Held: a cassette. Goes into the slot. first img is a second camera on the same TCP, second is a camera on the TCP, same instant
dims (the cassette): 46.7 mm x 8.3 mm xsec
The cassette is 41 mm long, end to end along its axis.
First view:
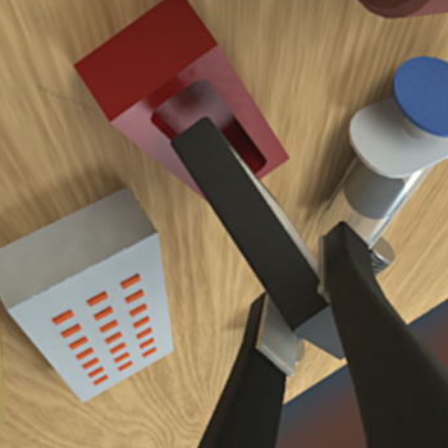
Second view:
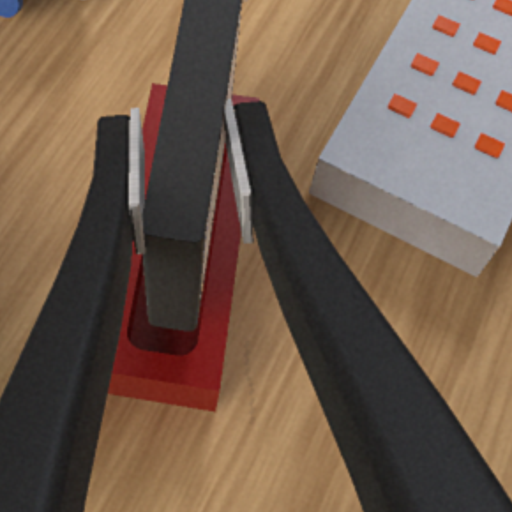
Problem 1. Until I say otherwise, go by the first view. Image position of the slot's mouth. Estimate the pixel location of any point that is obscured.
(217,144)

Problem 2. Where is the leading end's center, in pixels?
(229,174)

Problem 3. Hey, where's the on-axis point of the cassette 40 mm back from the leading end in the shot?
(336,333)

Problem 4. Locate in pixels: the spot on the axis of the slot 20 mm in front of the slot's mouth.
(270,221)

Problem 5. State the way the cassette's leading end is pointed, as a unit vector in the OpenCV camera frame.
[-0.54, -0.79, 0.28]

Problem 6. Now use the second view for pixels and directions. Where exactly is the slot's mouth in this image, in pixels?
(182,221)

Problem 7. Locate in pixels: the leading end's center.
(192,202)

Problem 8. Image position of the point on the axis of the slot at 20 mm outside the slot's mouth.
(185,166)

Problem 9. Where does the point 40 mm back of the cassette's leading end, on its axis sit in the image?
(197,86)

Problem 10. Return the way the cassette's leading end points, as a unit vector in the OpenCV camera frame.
[0.01, 0.47, 0.88]

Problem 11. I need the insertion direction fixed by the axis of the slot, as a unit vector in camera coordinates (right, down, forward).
[-0.01, 0.53, 0.85]

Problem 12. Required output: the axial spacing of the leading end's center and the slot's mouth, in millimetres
6.7 mm

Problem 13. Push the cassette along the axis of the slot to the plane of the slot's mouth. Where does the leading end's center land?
(191,219)

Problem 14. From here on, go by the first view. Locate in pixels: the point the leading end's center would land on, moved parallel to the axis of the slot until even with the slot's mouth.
(212,149)

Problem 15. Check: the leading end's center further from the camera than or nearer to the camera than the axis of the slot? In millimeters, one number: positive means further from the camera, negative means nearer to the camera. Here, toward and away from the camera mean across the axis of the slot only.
0.7

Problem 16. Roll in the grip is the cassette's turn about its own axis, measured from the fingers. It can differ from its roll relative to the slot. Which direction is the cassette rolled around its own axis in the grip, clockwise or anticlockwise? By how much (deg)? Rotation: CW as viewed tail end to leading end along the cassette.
clockwise, 14°

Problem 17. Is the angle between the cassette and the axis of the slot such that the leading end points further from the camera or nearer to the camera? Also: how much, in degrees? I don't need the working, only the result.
further, 4°

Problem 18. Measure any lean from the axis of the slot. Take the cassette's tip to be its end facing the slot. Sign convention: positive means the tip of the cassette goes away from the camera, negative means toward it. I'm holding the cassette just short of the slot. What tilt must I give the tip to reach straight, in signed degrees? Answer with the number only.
-4

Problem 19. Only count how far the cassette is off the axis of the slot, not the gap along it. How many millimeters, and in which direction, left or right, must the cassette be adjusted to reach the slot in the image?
1.5 mm, right

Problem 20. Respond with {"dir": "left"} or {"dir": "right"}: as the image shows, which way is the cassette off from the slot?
{"dir": "left"}
